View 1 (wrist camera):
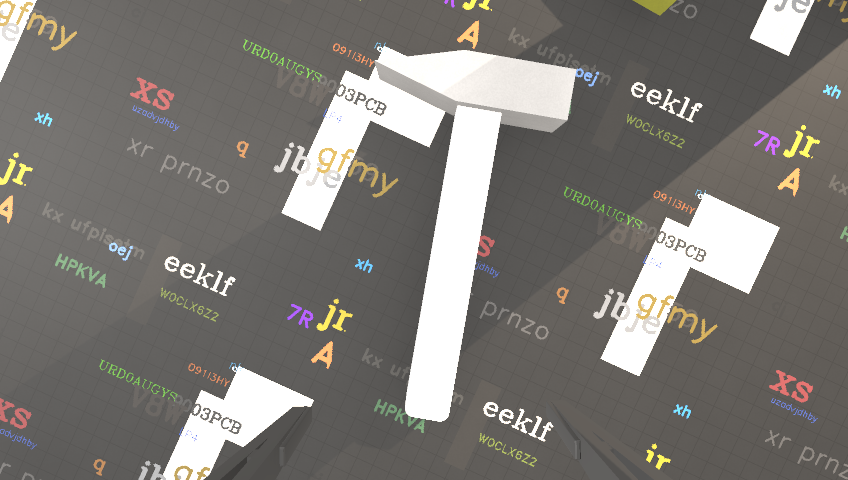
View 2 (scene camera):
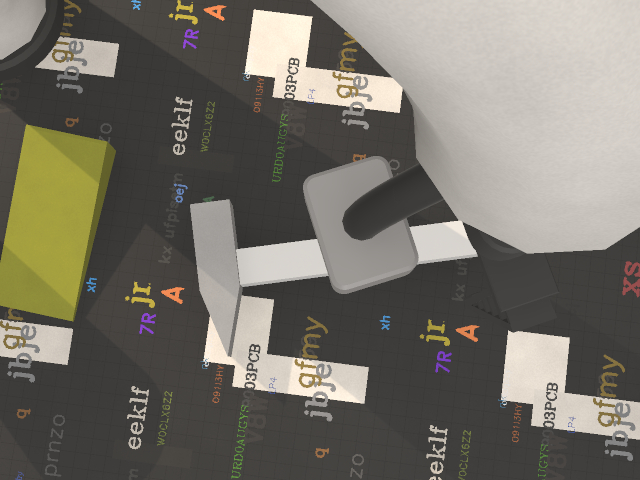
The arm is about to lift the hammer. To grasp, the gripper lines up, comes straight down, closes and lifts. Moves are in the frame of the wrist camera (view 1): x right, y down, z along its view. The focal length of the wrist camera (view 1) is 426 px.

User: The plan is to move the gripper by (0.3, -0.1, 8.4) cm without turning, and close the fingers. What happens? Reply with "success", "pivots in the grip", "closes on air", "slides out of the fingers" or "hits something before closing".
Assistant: pivots in the grip

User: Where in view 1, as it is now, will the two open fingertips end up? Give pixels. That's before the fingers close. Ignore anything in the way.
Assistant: (362, 340) and (501, 337)

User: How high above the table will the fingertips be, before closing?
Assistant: 0.7 cm

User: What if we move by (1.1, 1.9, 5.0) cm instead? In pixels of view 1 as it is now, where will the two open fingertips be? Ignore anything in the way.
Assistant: (371, 410) and (537, 406)

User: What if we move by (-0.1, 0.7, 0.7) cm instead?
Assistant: (316, 427) and (537, 422)

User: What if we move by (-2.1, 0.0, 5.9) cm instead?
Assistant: (300, 357) and (458, 353)
